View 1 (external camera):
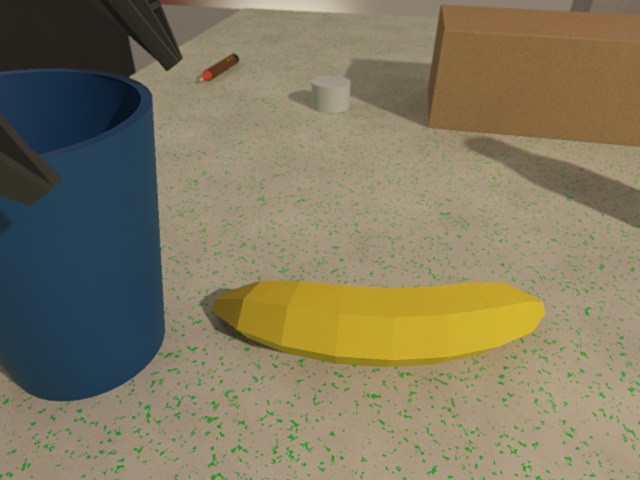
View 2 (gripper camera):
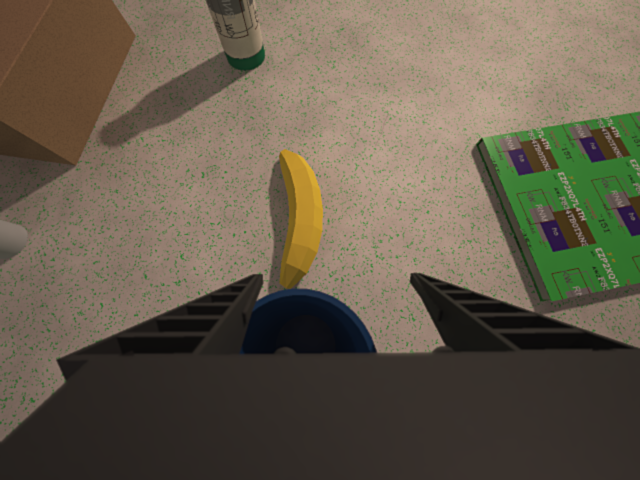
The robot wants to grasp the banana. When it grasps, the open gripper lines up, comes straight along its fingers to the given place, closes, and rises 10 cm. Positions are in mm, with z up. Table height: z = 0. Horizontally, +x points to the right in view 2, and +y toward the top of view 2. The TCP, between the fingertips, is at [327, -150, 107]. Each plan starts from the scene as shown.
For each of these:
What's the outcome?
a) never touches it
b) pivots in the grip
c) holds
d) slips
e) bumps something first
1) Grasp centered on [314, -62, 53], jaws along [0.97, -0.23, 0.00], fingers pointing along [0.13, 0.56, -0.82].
a
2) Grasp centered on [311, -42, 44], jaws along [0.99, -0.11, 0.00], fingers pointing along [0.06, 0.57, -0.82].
a
